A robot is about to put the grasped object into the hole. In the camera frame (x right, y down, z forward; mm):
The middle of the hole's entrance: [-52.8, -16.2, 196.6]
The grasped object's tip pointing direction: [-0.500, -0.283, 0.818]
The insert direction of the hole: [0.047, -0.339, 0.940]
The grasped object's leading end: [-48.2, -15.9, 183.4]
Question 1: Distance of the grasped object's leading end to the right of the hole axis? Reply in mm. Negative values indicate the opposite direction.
5
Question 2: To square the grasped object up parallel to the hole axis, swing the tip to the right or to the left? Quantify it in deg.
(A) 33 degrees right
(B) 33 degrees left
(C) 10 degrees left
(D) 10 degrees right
A
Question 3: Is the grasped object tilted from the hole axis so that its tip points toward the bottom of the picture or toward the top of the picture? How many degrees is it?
down, 1 degree
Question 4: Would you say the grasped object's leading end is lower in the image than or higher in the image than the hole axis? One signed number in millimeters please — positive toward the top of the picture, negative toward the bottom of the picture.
4
